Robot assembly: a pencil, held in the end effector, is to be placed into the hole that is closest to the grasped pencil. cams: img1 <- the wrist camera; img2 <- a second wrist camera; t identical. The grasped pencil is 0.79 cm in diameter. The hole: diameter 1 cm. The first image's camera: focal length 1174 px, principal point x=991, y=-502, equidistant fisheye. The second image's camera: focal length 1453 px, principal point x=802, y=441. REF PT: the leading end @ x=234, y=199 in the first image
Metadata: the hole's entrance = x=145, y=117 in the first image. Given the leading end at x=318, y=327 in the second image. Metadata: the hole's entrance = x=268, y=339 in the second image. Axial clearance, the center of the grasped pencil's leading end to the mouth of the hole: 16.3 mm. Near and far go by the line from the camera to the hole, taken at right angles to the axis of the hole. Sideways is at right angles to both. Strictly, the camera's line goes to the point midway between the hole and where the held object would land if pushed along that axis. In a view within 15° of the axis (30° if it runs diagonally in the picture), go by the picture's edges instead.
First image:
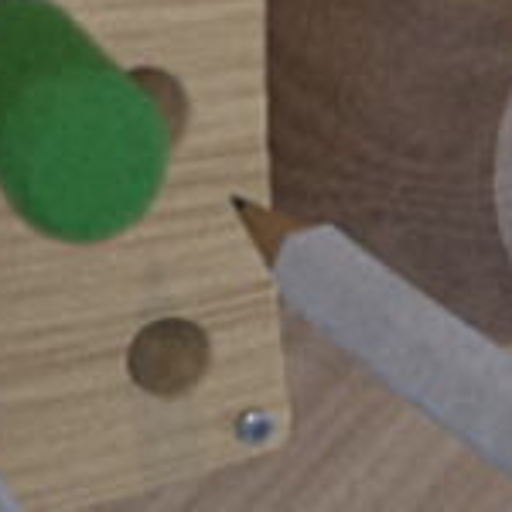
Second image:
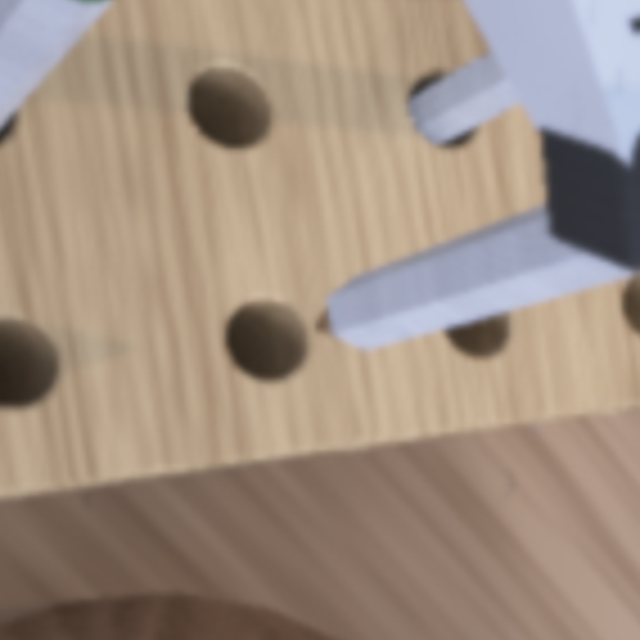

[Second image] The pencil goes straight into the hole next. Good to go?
Yes. It's lined up and straight, so guide it straight in.

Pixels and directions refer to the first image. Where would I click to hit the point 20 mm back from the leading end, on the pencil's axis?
x=374, y=317

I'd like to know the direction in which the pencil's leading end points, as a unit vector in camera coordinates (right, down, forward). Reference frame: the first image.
[-0.90, -0.04, 0.44]

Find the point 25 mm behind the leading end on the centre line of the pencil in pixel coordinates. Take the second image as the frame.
x=414, y=295

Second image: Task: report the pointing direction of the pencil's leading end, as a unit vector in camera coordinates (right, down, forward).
[-0.63, 0.06, 0.77]

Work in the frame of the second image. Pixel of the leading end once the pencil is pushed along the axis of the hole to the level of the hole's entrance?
x=266, y=345

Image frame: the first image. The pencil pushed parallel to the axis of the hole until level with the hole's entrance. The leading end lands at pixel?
x=151, y=119
